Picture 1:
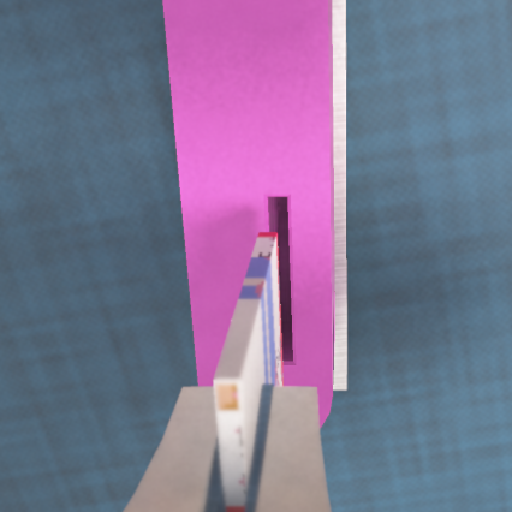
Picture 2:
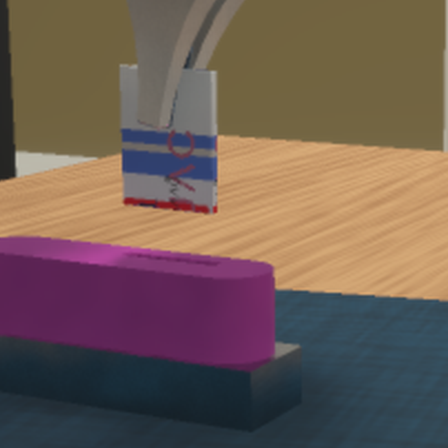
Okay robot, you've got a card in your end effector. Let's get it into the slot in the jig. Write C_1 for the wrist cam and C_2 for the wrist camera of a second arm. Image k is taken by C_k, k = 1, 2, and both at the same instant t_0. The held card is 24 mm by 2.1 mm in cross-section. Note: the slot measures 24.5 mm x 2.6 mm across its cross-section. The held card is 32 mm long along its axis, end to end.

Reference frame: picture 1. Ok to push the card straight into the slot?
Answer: Yes. It's lined up and straight, so push it straight in.
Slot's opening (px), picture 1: (280, 283)
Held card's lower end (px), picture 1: (272, 323)
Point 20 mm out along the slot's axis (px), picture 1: (265, 358)
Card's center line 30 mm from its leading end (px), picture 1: (239, 488)
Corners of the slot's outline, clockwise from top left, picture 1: (267, 197), (287, 197), (293, 362), (274, 362)
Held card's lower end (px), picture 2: (170, 208)
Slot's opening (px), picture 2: (171, 258)
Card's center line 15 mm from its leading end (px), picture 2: (168, 143)
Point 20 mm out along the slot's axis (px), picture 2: (169, 172)
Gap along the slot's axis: 11.6 mm
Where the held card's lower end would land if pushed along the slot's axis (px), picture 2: (171, 258)
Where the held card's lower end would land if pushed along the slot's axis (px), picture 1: (280, 284)
